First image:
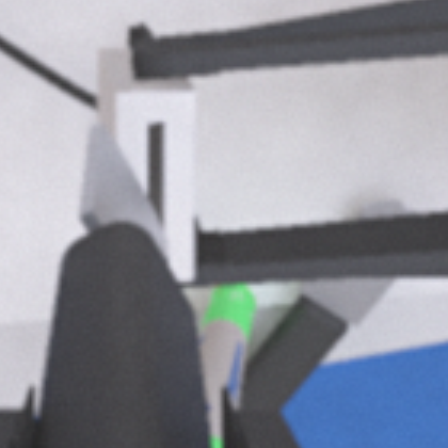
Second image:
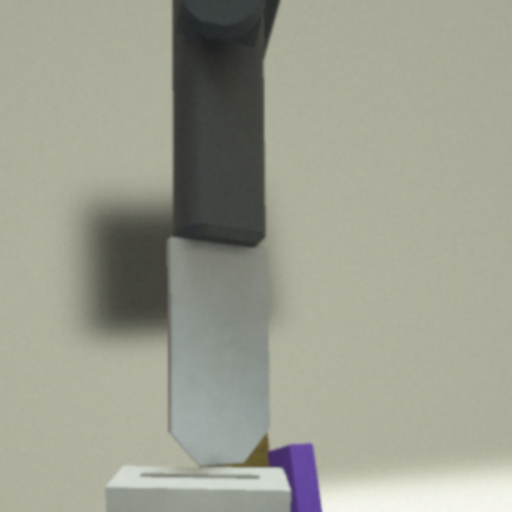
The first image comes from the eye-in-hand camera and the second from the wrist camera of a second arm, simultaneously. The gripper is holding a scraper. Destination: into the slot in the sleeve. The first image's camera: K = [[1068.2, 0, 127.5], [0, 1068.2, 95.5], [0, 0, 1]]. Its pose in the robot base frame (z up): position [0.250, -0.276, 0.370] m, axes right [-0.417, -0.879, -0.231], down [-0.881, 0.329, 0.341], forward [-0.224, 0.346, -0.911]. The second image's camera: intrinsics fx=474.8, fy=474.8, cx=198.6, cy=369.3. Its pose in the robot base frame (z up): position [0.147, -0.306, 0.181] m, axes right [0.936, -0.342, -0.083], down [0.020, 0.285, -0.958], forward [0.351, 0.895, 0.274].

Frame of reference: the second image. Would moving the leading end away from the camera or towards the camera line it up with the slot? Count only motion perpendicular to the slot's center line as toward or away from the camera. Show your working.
The second image: leading end at (221, 463), slot at (199, 476)
The first image: leading end at (128, 169), slot at (155, 189)
Let g be the gap along the axis, d the offset away from the second image's camera, and s the offset to the right in the second image
s ≈ 5.1 mm
In the second image it looks 2.8 mm out along the axis: 0.96 g + 0.29 d - 0.01 s = 2.8
In the first image it looks -3.3 mm across the axis (right is positive): -0.95 d + 0.32 s = -3.3
Solving: g = 1.4 mm, d = 5.2 mm
So: Towards

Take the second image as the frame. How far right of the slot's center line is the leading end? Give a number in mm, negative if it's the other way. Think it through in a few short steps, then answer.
Leading end at (221, 463), slot at (199, 476)
Gap along the axis ≈ 1.4 mm
Pushed straight in, it lands at (221, 469)
Its miss has a component of 21.9 px right
Scale that way ≈ 4.32 px/mm
Offset = 21.9 / 4.32 = 5.1 mm
So: 5.1

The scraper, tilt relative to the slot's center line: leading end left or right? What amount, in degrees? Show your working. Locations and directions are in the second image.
Leading end at (221, 463)
50 mm back along its center line: (219, 254)
If it were straight, that would be at (220, 248)
The difference has a component of 0.6 px left
At about 4.27 px/mm, that's 0.6 / 4.27 = 0.1 mm
Its tail end leans asin(0.1 / 50) = 0° that way
So: 0°

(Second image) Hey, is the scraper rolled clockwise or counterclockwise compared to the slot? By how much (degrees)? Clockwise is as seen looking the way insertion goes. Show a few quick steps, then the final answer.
Across its leading end, its midline runs from (198, 465) to (242, 462)
Matched to the slot, that would run from (196, 463) to (245, 464)
So it's rolled about 28° counterclockwise
So: Counterclockwise, 28°

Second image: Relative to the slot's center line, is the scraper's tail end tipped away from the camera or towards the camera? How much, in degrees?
Away, 6°

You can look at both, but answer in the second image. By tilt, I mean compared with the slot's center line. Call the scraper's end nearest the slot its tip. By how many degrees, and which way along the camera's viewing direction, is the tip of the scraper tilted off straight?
6° toward the camera

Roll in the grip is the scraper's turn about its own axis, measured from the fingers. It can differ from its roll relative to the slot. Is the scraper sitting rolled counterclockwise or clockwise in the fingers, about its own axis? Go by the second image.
Counterclockwise
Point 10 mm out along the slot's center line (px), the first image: (163, 207)
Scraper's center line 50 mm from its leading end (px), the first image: (128, 281)
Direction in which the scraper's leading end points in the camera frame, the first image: [0.00, -0.26, 0.97]
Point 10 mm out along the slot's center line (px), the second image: (199, 432)
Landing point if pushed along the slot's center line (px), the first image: (128, 167)
